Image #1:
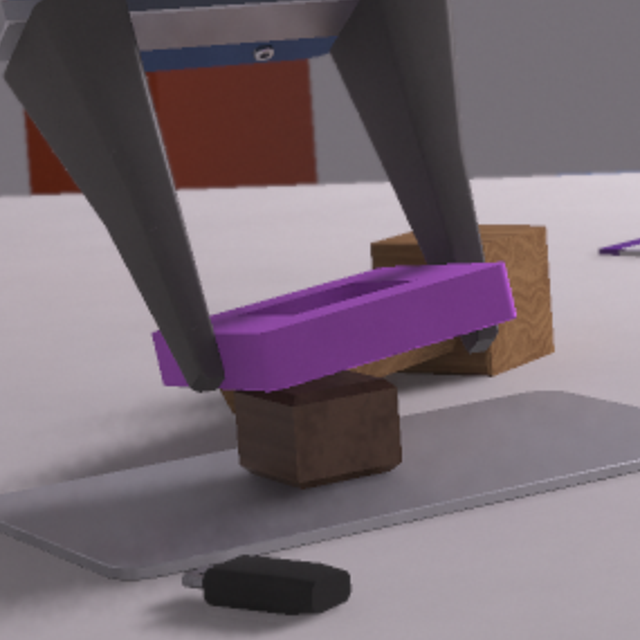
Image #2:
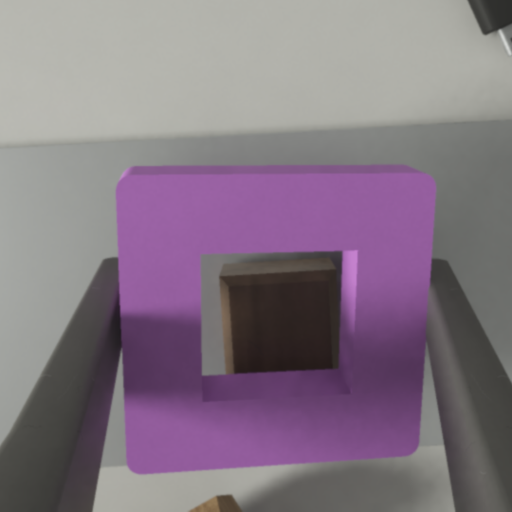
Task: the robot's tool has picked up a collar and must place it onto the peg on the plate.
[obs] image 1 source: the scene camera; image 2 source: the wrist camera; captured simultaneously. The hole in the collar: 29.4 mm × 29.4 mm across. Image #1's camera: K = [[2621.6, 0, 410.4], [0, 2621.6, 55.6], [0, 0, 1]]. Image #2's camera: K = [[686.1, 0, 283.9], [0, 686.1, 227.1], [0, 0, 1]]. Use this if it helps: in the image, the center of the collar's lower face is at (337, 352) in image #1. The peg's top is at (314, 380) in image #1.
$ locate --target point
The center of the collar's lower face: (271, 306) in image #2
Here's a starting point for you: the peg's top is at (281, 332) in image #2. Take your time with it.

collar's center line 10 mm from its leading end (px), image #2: (278, 323)
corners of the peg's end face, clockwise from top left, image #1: (245, 382), (332, 366), (383, 378), (295, 394)
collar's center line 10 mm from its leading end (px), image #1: (326, 306)
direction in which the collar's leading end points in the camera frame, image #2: [-0.15, -0.22, 0.96]
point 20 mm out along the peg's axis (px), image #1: (307, 287)
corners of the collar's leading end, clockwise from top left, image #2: (120, 165), (416, 164), (400, 426), (131, 443)
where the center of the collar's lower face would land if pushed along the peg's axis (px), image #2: (271, 299)

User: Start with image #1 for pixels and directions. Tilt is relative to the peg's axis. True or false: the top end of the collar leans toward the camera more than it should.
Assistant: False

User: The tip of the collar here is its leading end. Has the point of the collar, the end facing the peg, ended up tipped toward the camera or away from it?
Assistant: Toward the camera
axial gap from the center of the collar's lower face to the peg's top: 7 mm
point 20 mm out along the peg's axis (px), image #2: (284, 360)
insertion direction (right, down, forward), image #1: [0.07, 1.00, 0.06]

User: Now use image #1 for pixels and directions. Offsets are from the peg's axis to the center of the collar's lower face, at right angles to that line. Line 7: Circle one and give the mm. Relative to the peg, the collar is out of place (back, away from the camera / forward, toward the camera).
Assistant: Forward, toward the camera, 6 mm

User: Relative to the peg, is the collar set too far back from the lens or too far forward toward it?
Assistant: Too far forward toward the lens, 6 mm.

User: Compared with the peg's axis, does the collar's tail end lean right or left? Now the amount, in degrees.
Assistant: left, 9°

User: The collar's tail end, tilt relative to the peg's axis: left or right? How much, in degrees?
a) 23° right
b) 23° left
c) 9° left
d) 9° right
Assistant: c

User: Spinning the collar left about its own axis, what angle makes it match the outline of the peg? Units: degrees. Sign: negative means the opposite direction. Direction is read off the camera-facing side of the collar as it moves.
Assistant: -4

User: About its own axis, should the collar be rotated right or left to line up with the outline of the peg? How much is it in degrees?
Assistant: right, 4°
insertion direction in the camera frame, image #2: [-0.03, -0.11, 0.99]
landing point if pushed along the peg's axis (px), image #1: (339, 383)

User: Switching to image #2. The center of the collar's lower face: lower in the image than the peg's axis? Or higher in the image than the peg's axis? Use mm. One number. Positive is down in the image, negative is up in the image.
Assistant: -7

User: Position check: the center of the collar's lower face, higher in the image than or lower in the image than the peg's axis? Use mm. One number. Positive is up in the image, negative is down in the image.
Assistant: +7
